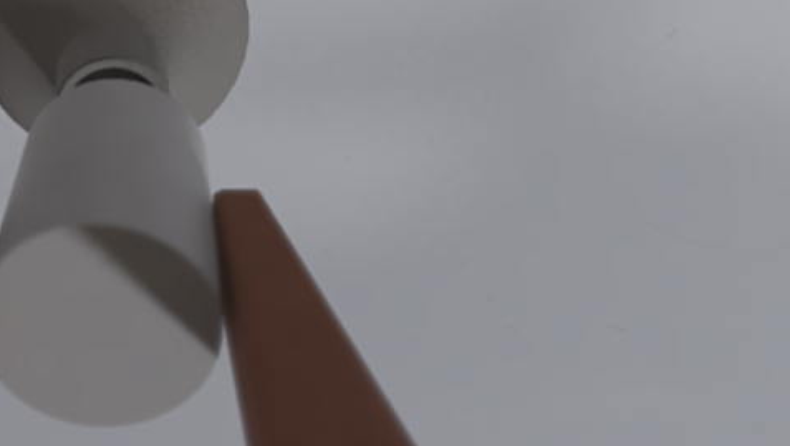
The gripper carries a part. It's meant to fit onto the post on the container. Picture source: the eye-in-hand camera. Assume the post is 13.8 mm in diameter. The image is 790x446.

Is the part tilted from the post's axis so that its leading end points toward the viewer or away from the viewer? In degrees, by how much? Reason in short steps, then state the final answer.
If it were straight, the part would be seen about 31° from end-on
It's seen about 26° from end-on
Its back end leans 31 - 26 = 5° toward the viewer, so its leading end points away from the viewer
=> 5 degrees away

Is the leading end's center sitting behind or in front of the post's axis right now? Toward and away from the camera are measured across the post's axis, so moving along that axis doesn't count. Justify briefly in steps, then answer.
Leading end at [115, 164], post at [113, 110]
Gap along the axis ≈ 14.1 mm
Pushed straight on, it lands at [112, 101]
Its miss has a component of 9.0 px toward the viewer
Scale that way ≈ 7.59 px/mm
Offset = 9.0 / 7.59 = 1.2 mm
=> In front

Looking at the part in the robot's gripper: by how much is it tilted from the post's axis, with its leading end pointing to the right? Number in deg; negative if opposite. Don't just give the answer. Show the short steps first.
Leading end at [115, 164]
20 mm back along its center line: [104, 266]
If it were straight, that would be at [119, 283]
The difference has a component of 13.9 px to the left
At about 11.52 px/mm, that's 13.9 / 11.52 = 1.2 mm
Its back end leans asin(1.2 / 20) = 3° that way, so its leading end points to the right
=> +3

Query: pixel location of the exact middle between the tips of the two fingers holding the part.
[103, 221]

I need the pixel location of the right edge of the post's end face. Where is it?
[171, 108]

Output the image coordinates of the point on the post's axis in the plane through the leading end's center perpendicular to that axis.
[115, 174]
